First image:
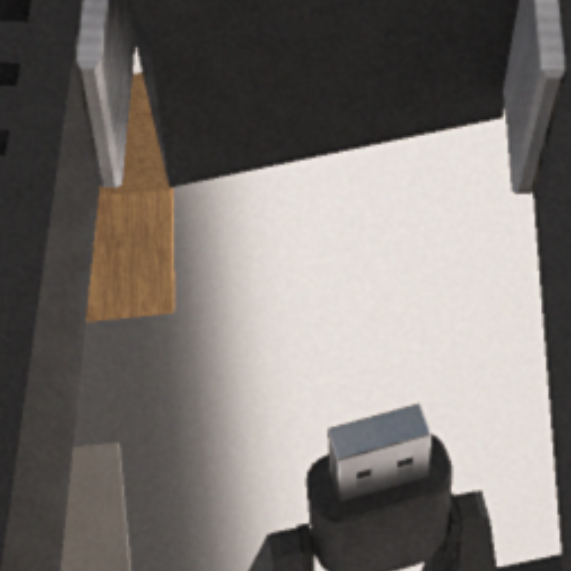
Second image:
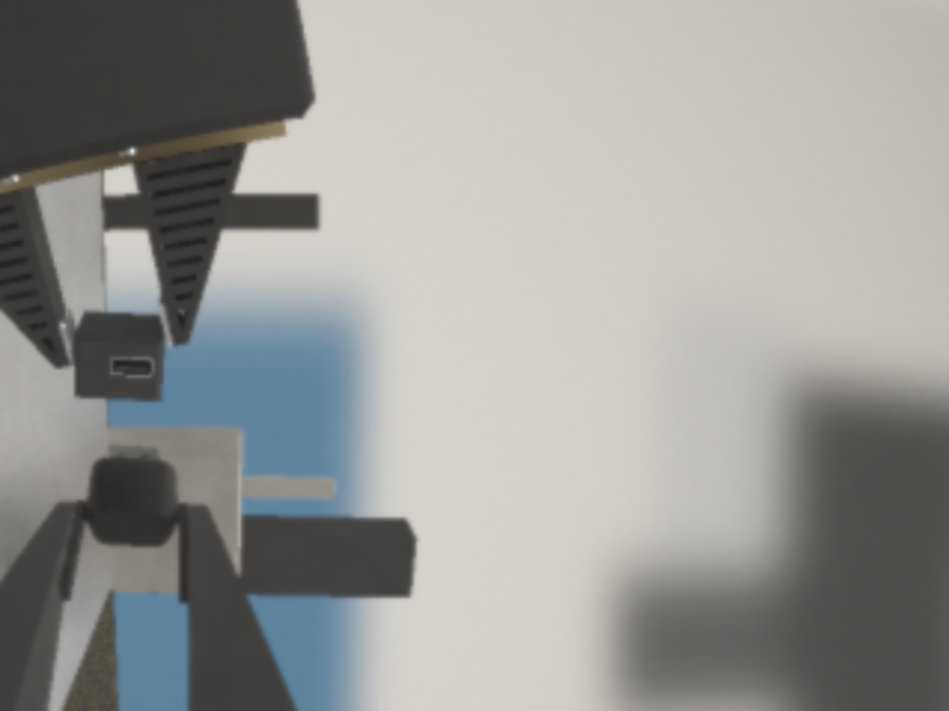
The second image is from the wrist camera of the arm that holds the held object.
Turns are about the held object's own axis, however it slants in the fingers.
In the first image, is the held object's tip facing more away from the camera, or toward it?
Toward
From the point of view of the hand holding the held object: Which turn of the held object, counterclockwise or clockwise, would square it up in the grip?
Counterclockwise
